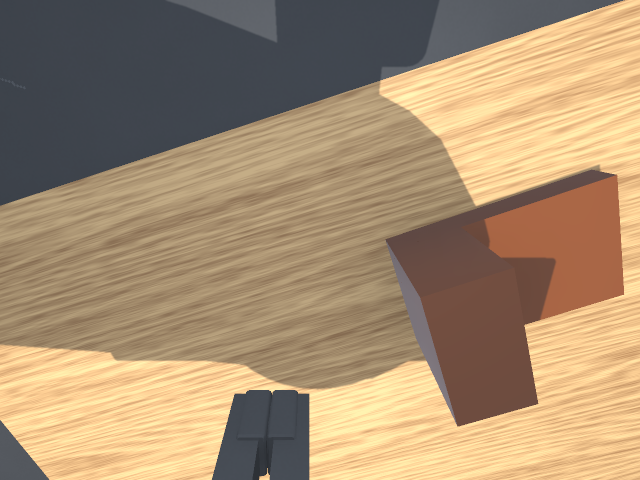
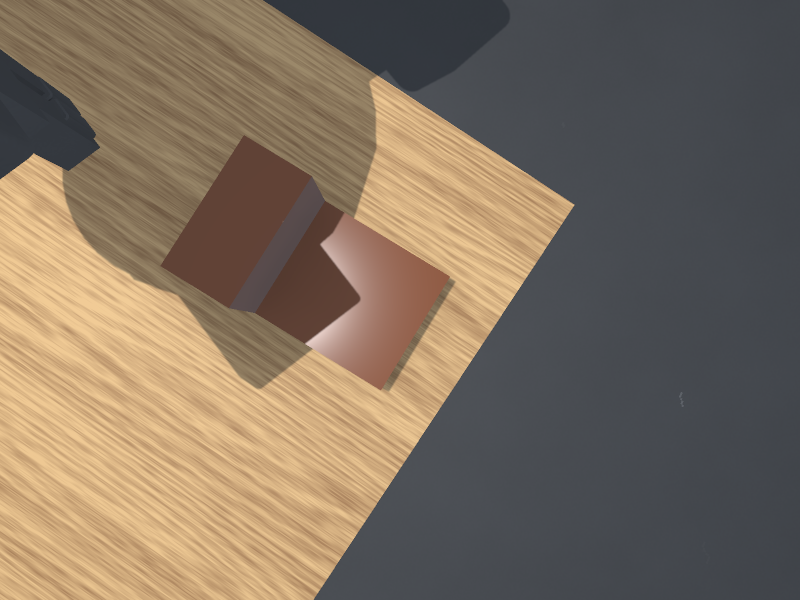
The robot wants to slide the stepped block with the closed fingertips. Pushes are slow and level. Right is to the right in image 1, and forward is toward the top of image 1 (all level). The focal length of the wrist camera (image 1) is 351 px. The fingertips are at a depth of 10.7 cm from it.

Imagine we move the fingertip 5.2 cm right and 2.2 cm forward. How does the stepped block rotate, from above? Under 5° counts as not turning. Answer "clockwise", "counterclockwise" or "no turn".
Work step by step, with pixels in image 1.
The push goes from (272, 408) to (450, 344).
In image 1, it goes mostly right.
The center of mass is at (483, 291). Projected to the push's height, it's at (515, 323).
The push's line passes through the center of mass.
Pushing right, through the center of mass, slides it with almost no turn.
Answer: no turn
